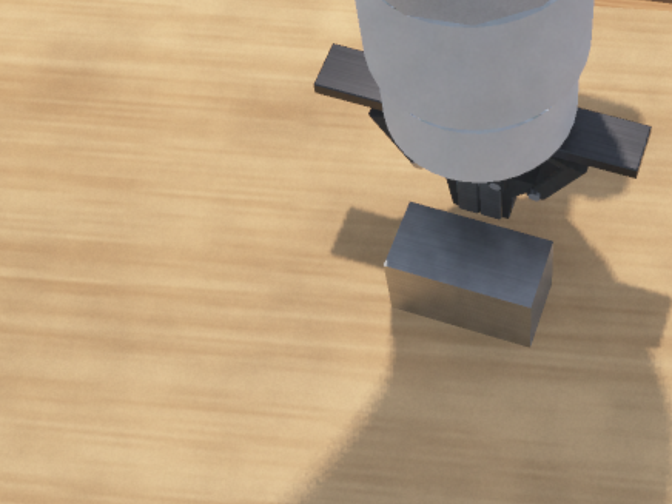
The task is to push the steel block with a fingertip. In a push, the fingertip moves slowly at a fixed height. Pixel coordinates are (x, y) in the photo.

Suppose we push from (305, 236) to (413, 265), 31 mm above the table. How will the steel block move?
It slides, and turns counterclockwise by about 5° (seen from above).
